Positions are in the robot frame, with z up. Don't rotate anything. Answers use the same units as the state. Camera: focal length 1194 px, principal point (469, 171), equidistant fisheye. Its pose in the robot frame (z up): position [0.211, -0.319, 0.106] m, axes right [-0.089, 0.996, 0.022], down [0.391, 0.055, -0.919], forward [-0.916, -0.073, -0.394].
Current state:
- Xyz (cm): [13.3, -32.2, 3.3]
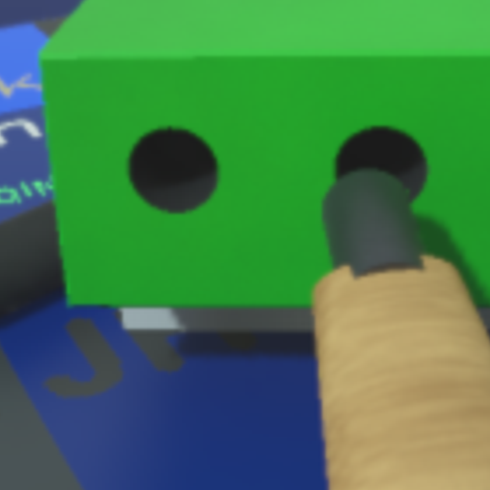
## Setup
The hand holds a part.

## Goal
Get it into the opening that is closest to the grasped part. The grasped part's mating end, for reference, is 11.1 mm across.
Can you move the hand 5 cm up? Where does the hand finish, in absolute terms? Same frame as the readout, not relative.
[13.3, -32.2, 8.3]
